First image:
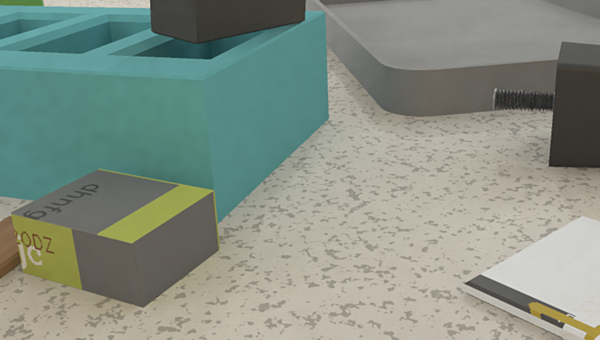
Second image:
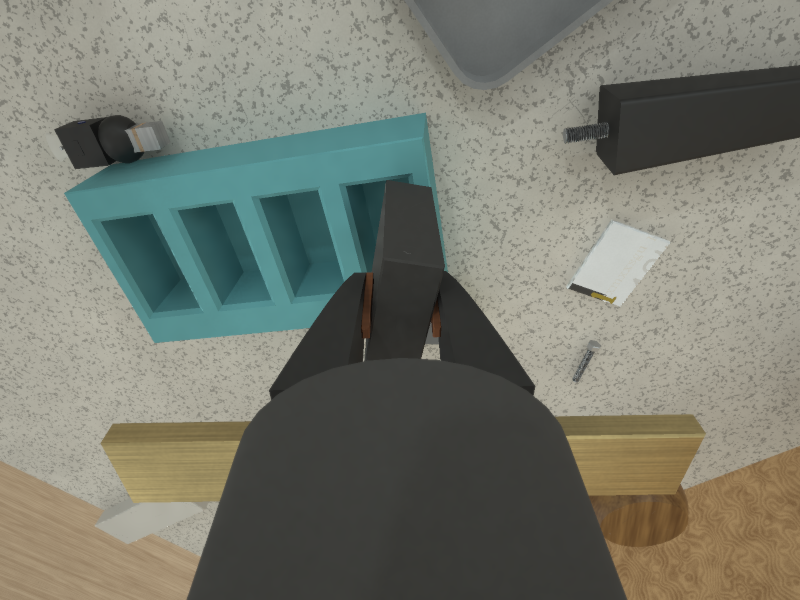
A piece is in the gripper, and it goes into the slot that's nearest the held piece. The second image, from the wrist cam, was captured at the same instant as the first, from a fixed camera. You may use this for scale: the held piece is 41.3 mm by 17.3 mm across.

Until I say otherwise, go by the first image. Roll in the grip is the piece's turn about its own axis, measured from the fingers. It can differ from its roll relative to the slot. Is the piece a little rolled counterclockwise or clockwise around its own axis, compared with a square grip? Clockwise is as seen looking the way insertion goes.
clockwise
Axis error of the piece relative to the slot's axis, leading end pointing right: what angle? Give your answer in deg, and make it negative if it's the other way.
-4
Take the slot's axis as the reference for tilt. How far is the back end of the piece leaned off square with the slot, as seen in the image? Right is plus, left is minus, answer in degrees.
4°
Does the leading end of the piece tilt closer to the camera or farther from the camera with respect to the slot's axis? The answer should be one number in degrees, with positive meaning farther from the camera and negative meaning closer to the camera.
+2
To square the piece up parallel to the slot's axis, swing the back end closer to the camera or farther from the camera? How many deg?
2° farther
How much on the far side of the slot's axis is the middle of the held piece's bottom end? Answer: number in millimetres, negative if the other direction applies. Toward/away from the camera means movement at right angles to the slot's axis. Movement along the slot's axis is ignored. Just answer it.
+1
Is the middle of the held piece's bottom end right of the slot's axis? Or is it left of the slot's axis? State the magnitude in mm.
7 mm right
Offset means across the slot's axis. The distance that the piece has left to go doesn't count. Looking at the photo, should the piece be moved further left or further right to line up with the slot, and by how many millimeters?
Further left, 7 mm
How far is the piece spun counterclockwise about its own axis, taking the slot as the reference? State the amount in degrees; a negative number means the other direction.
-20
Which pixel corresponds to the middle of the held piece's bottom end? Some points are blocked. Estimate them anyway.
[231, 27]
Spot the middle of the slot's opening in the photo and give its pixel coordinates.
[207, 34]
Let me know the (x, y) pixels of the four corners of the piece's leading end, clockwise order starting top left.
[154, 33], [260, 13], [302, 22], [196, 44]
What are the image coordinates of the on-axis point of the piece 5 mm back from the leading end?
[231, 8]
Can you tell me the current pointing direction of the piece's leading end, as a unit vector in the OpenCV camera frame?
[-0.03, 0.92, 0.39]
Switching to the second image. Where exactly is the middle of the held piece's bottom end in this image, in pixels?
[399, 231]
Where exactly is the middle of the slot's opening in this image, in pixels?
[387, 239]
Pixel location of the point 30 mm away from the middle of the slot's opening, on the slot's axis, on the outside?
[380, 279]
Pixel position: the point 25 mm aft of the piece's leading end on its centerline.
[400, 262]
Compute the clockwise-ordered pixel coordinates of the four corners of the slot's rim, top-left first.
[344, 188], [407, 178], [426, 285], [370, 291]
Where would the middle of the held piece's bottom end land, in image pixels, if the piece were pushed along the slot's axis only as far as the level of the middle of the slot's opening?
[400, 230]
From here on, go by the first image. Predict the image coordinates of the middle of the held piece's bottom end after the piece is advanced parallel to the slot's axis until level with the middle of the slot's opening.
[232, 32]
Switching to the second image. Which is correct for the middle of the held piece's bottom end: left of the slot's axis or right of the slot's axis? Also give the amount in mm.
4 mm right
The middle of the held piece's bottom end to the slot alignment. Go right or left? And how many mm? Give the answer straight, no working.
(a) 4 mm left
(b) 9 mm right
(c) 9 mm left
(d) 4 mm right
a
